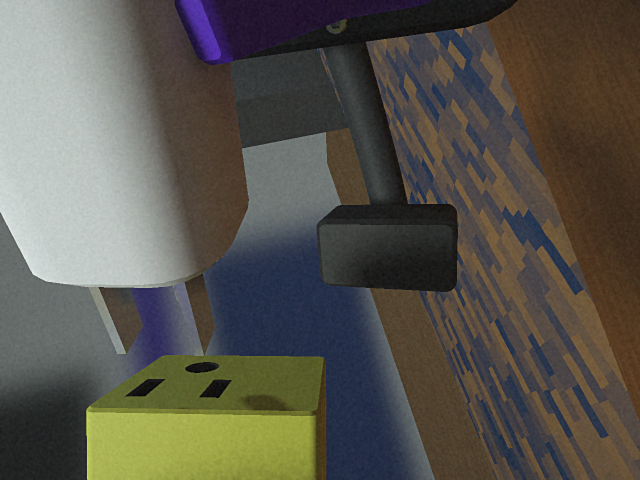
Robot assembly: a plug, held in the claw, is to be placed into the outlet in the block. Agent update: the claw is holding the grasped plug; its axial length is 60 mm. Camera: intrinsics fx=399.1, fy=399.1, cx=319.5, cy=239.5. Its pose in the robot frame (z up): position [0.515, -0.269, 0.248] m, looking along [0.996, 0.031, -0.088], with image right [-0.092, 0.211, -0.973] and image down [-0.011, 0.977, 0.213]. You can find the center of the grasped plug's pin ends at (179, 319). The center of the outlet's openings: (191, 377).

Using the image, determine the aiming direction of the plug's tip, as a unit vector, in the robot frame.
[0.53, 0.84, 0.11]
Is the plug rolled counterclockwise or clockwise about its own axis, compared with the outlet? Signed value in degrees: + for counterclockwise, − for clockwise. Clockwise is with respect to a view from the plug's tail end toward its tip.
-1
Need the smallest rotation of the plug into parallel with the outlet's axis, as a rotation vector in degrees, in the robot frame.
[4, -7, 31]
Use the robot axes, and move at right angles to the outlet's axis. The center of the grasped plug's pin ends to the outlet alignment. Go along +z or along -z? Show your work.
Move right ≈ 2.1 mm, along [0.23, 0.20, -0.95]
Move to the far side ≈ 4.8 mm, along [0.97, -0.05, 0.23]
z: 2.1 × -0.95 + 4.8 × 0.23 = -0.9 mm
Final answer: -z
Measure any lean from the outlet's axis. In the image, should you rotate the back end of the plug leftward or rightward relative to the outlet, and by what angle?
Rightward, 11°
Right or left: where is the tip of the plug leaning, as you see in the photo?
right
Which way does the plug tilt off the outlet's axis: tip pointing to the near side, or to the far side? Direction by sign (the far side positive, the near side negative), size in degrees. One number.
+30
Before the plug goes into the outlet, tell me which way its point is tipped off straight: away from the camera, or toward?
Away
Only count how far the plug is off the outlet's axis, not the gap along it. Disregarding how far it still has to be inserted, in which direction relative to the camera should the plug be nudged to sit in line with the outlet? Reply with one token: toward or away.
away
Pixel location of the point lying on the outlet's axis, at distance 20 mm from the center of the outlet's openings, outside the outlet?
(191, 272)
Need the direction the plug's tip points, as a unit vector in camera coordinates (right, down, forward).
[0.03, 0.84, 0.54]
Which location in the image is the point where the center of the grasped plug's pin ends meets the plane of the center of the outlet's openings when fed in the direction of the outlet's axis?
(179, 387)
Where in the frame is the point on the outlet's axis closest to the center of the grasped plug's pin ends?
(191, 314)
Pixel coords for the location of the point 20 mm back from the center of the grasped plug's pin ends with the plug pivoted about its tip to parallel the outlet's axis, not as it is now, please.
(178, 207)
